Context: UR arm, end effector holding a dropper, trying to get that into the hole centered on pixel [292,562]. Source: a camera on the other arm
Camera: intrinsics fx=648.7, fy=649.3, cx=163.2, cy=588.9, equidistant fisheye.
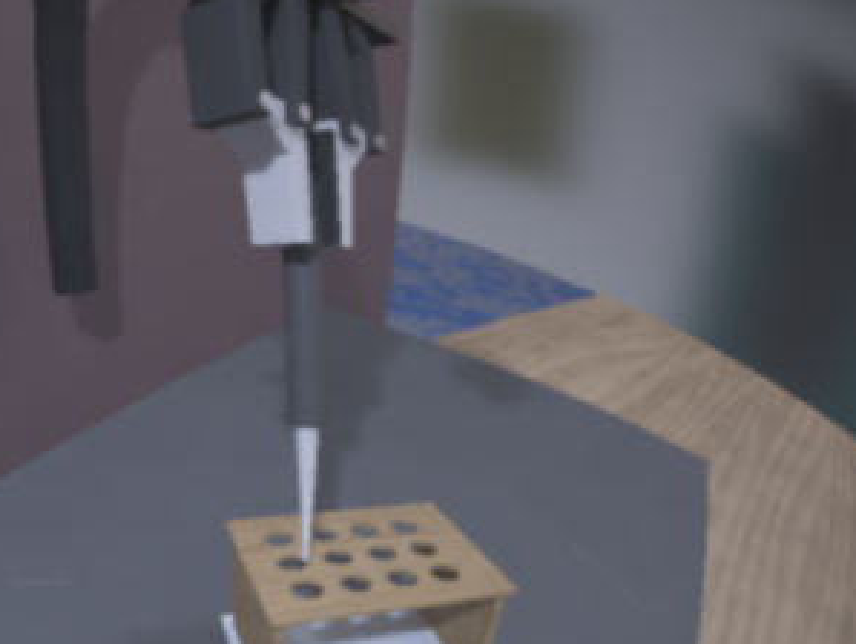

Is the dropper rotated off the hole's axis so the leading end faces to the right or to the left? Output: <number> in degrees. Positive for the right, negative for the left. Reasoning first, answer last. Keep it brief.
Leading end at (305, 560)
50 mm back along its center line: (306, 397)
If it were straight, that would be at (313, 402)
The difference has a component of 7.7 px to the left
At about 3.6 px/mm, that's 7.7 / 3.6 = 2.1 mm
Its tail end leans asin(2.1 / 50) = 2° that way, so its leading end points to the right
So: 2
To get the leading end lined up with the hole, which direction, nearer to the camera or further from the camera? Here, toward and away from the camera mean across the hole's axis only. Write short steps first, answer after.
Leading end at (305, 560), hole at (292, 562)
Gap along the axis ≈ 4.2 mm
Pushed straight in, it lands at (304, 572)
Its miss has a component of 8.8 px nearer to the camera
Scale that way ≈ 1.65 px/mm
Offset = 8.8 / 1.65 = 5.3 mm
So: Further
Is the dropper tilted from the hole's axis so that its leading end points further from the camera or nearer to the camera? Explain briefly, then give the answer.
If it were straight, the dropper would be seen about 59° from end-on
It's seen about 67° from end-on
Its tail end leans 67 - 59 = 8° further from the camera, so its leading end points nearer to the camera
So: Nearer
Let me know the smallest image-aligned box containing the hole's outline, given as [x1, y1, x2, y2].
[275, 554, 308, 570]
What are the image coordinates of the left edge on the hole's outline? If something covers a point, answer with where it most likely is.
(275, 561)
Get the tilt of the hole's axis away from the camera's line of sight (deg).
59°
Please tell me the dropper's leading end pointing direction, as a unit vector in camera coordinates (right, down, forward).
[0.07, 0.90, 0.43]
